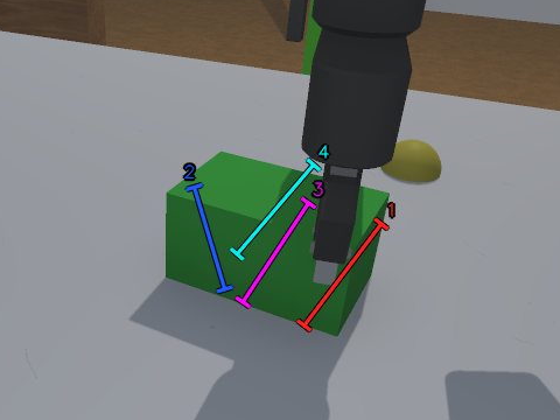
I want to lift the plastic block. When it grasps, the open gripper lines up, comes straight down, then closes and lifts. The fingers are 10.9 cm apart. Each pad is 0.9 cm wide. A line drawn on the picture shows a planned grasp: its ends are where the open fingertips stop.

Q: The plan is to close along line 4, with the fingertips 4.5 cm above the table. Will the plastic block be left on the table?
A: No
